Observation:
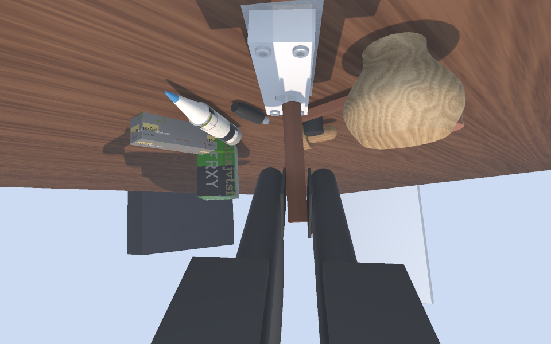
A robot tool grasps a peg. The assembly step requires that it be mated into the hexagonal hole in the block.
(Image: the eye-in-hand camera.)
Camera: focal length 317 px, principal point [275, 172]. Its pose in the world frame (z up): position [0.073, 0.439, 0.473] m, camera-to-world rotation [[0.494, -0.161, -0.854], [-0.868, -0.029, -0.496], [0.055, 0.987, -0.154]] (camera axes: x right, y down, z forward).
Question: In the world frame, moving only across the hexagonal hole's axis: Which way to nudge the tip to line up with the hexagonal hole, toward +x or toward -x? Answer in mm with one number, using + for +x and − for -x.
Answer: -8
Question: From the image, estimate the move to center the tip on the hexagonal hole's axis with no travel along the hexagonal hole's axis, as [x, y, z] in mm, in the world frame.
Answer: [-8.4, -1.2, -0.3]
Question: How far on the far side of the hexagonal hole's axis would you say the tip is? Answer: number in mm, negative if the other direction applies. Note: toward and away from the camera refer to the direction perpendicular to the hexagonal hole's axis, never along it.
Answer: -8
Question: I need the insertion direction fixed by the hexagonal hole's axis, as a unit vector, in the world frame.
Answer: [0.04, -0.07, -1.00]
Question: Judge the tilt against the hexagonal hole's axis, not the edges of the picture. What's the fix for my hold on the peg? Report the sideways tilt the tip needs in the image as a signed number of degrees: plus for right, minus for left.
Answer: 4°
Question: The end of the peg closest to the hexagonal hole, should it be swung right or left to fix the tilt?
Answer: It should be swung right.
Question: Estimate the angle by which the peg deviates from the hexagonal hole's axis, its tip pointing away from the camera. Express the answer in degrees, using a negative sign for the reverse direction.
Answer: 1
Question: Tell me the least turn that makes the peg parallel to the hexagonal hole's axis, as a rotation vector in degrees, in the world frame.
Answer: [-3, -3, 0]
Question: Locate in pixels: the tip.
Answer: [291, 104]
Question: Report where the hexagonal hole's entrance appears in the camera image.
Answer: [285, 98]
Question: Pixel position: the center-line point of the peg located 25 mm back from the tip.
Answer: [293, 149]
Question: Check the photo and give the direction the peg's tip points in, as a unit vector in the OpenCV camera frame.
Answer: [-0.04, -0.99, 0.17]
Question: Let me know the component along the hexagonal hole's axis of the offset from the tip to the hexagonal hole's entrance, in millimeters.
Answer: 6
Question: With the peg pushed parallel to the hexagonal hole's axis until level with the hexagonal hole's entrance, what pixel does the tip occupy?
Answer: [291, 93]
